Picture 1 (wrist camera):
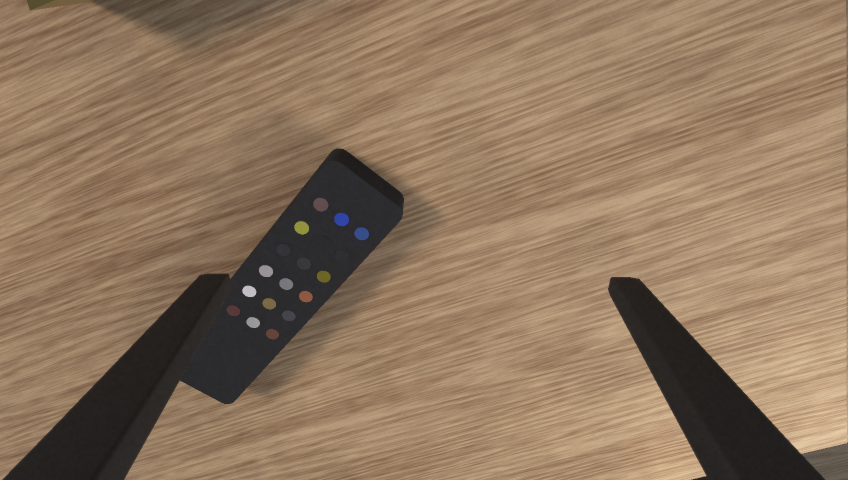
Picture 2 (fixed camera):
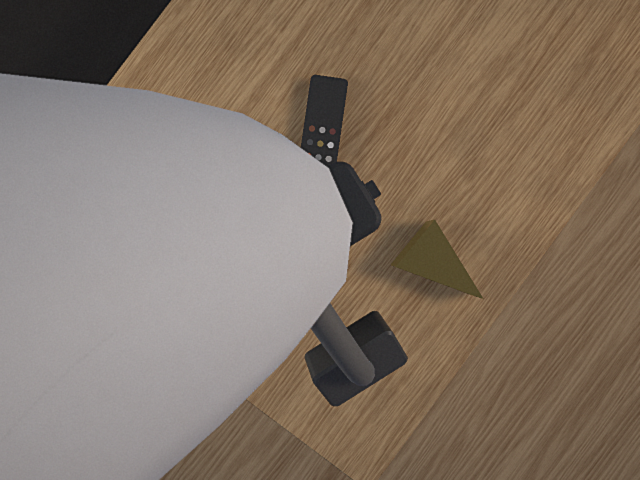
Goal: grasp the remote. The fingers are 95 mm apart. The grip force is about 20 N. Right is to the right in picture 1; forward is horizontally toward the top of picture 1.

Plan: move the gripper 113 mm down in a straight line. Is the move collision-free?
Yes.
